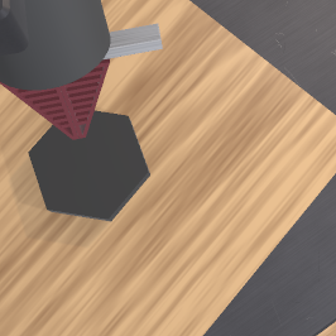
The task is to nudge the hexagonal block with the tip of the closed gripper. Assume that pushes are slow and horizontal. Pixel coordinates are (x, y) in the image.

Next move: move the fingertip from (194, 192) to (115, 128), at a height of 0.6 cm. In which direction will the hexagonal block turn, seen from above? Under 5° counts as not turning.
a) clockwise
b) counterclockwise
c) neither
b
